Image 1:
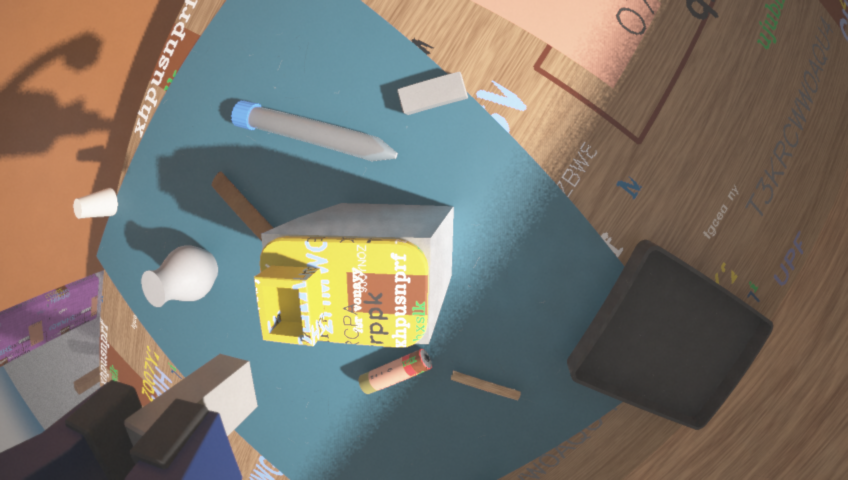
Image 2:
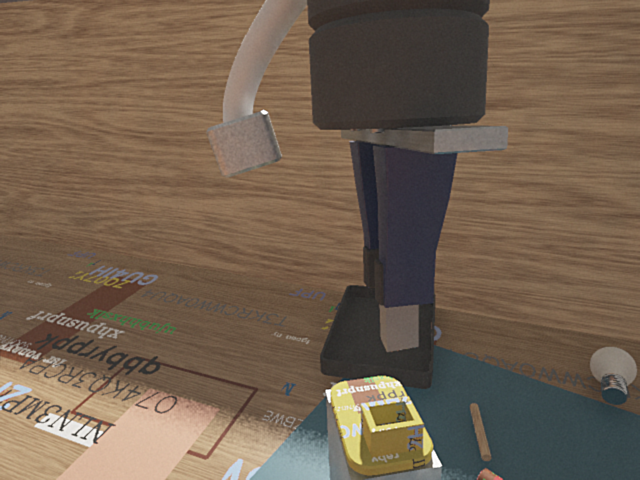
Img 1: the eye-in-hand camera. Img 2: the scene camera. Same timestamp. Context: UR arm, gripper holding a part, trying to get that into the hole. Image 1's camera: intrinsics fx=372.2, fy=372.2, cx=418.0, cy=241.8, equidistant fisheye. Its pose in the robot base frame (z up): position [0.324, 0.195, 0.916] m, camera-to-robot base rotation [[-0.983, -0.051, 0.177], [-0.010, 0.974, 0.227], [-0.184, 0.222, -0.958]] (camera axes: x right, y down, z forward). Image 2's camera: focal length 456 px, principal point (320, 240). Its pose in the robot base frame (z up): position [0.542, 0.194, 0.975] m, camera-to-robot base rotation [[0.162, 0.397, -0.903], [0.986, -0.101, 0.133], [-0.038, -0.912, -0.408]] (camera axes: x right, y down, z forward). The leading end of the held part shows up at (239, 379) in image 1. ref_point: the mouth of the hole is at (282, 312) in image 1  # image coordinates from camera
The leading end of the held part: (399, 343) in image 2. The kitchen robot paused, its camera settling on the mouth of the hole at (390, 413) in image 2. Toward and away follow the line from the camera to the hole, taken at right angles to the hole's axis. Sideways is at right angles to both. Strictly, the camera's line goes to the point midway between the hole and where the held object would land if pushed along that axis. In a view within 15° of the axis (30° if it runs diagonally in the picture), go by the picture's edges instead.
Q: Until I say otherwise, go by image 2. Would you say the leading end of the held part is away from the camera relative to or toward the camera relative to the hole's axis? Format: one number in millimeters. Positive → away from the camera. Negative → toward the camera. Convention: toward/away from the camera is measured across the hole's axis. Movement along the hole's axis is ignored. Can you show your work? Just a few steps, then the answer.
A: Image 2: tip at (399, 343), hole at (390, 413)
Image 1: tip at (239, 379), hole at (282, 312)
Let g be the gap along the axis, d the offset away from image 2's camera, and s the offset to the right in image 2
s ≈ 3.9 mm
In image 2 it looks 28.9 mm out along the axis: 0.77 g + 0.63 d - 0.01 s = 28.9
In image 1 it looks 4.6 mm across the axis (down is positive): 0.87 d + 0.49 s = 4.6
Solving: g = 35.1 mm, d = 3.1 mm
Answer: 3.1
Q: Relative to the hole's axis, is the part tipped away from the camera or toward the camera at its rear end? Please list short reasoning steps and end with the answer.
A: Tip at (399, 343)
10 mm back along its center line: (399, 324)
If it were straight, that would be at (399, 323)
The difference has a component of 1.2 px toward the camera
At about 1.14 px/mm, that's 1.2 / 1.14 = 1.1 mm
Its rear end leans asin(1.1 / 10) = 6° that way, so its tip points away from the camera
Answer: Toward
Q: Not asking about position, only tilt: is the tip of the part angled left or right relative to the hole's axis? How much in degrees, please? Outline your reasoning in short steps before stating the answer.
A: Tip at (399, 343)
10 mm back along its center line: (399, 324)
If it were straight, that would be at (399, 323)
The difference has a component of 0.3 px left
At about 2.34 px/mm, that's 0.3 / 2.34 = 0.1 mm
Its rear end leans asin(0.1 / 10) = 1° that way, so its tip points right
Answer: Right, 1°
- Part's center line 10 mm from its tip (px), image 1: (217, 397)
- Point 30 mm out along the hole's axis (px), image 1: (239, 354)
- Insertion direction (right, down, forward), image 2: [0.05, 0.95, 0.31]
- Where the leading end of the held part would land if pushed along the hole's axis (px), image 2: (399, 409)
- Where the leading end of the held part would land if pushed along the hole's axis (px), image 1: (288, 325)
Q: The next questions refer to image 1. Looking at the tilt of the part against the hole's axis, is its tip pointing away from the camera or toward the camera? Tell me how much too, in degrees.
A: Toward, 2°
